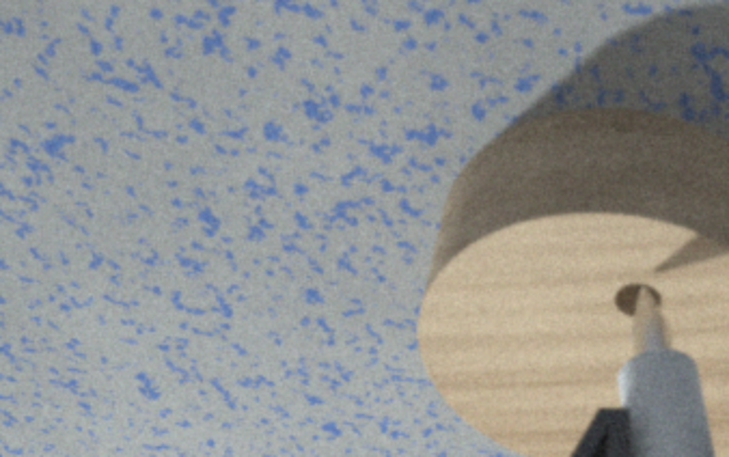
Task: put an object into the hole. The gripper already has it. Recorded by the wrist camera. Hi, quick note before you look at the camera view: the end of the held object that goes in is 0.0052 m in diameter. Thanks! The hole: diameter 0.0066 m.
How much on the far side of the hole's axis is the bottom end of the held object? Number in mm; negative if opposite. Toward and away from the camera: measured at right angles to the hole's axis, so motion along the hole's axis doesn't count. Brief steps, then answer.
Tip at (643, 288), hole at (638, 301)
Gap along the axis ≈ 1.9 mm
Pushed straight in, it lands at (644, 278)
Its miss has a component of 23.2 px towards the camera
Scale that way ≈ 5.42 px/mm
Offset = 23.2 / 5.42 = 4.3 mm
Answer: -4.3
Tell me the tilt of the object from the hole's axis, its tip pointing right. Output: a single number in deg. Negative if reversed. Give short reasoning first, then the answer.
Tip at (643, 288)
20 mm back along its center line: (663, 407)
If it were straight, that would be at (634, 407)
The difference has a component of 29.0 px right
At about 8.23 px/mm, that's 29.0 / 8.23 = 3.5 mm
Its tail end leans asin(3.5 / 20) = 10° that way, so its tip points left
Answer: -10
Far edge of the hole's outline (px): (637, 317)
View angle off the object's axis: 45 deg
